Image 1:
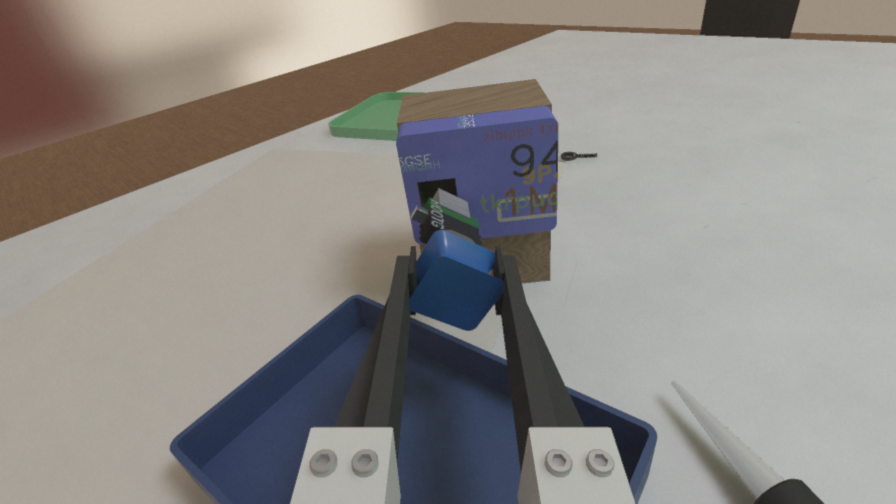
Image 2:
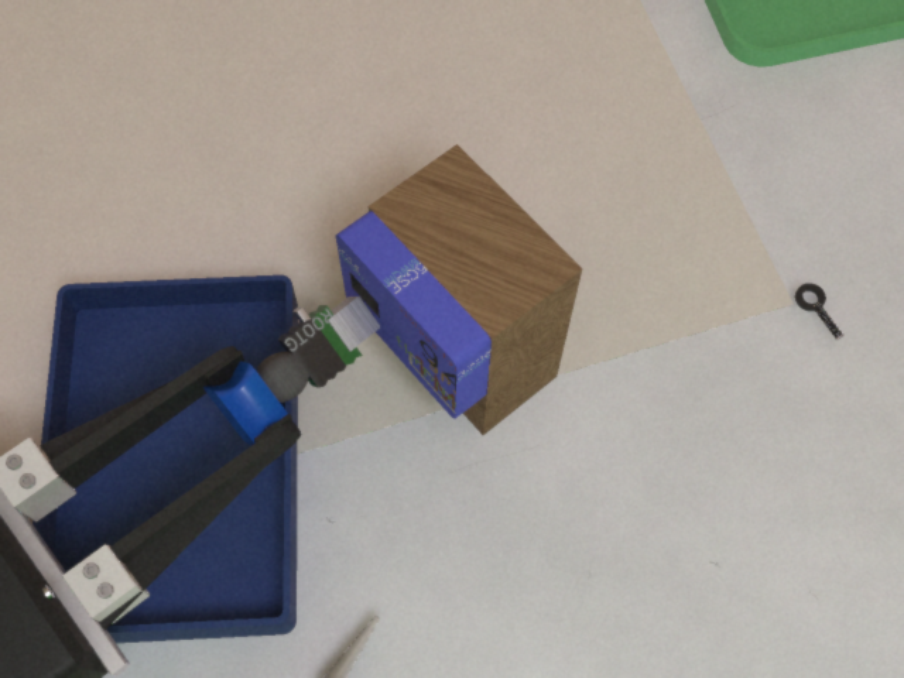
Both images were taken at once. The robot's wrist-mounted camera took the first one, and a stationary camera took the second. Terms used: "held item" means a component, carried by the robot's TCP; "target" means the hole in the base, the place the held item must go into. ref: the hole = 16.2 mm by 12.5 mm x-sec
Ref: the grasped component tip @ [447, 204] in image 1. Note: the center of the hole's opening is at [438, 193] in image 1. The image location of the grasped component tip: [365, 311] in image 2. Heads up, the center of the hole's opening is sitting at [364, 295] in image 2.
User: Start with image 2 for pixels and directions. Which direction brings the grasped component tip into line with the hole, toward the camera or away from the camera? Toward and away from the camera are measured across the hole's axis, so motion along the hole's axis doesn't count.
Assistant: Toward
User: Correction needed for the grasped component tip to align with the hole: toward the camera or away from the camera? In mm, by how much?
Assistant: Toward, 2.5 mm
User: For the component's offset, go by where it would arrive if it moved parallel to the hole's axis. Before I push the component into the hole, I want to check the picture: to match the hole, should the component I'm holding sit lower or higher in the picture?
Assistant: higher
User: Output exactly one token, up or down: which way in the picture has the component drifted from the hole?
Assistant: down
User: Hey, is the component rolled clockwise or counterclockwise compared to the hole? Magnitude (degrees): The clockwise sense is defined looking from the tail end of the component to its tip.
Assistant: Clockwise, 35°
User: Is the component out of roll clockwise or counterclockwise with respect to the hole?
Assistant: Clockwise
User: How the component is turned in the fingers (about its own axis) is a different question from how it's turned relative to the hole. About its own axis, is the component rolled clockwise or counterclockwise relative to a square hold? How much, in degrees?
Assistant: Clockwise, 28°
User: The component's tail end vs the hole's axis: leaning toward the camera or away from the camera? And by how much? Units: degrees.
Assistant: Toward, 1°
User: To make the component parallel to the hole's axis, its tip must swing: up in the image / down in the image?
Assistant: Down
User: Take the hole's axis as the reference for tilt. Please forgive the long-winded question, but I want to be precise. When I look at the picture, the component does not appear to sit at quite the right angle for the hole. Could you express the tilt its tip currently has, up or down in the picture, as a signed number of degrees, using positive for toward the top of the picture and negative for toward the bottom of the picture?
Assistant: +2°
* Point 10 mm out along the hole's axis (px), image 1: [437, 204]
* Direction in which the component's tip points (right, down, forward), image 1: [-0.05, -0.56, 0.82]
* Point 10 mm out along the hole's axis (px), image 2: [343, 310]
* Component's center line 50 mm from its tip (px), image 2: [258, 395]
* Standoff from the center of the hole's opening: 2.8 mm
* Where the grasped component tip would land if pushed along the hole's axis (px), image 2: [371, 306]
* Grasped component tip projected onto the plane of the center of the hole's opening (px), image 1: [447, 201]
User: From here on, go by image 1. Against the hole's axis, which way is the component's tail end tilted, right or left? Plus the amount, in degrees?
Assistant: Right, 2°
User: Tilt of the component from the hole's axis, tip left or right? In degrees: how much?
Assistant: Left, 2°
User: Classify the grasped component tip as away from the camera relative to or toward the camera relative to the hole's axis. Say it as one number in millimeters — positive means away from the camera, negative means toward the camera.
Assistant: 3.8
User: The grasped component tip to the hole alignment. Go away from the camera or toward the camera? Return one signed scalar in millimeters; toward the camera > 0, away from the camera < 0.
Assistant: 3.8
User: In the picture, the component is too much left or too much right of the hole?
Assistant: Too much right
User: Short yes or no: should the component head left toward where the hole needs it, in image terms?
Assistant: Yes
